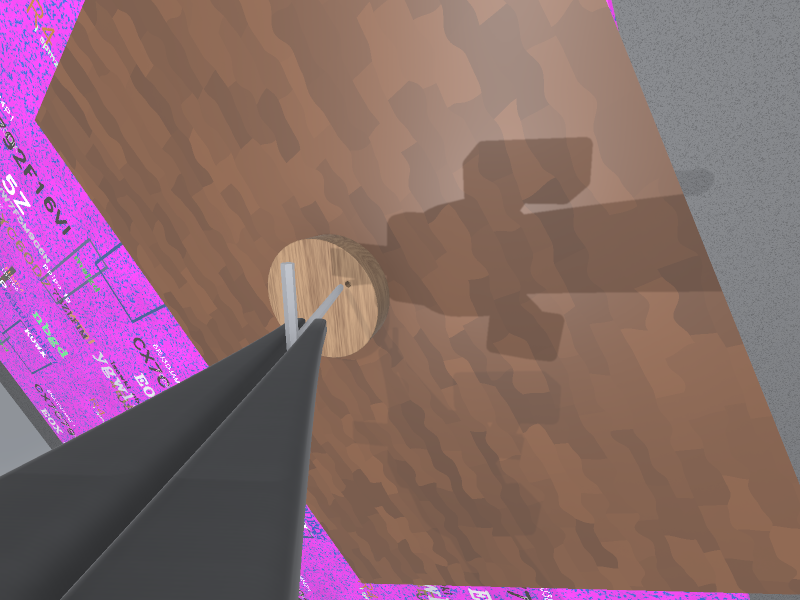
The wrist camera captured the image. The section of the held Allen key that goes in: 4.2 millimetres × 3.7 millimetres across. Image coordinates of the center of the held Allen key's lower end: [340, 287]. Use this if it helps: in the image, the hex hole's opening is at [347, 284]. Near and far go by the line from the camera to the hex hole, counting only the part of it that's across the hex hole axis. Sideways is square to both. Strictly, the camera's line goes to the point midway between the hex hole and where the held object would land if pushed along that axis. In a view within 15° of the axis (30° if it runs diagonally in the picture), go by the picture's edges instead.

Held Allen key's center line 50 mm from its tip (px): [318, 314]
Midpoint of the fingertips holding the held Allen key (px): [310, 324]
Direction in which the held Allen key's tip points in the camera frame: [0.00, -0.28, 0.96]
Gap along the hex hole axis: 8.3 mm
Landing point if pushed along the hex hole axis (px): [347, 283]
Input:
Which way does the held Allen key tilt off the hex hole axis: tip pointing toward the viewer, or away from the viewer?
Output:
Away
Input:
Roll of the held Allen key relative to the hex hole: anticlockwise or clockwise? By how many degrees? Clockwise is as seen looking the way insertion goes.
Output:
Unclear from this view: somewhere between 29° clockwise and 14° anticlockwise. A closer look or another angle would help.
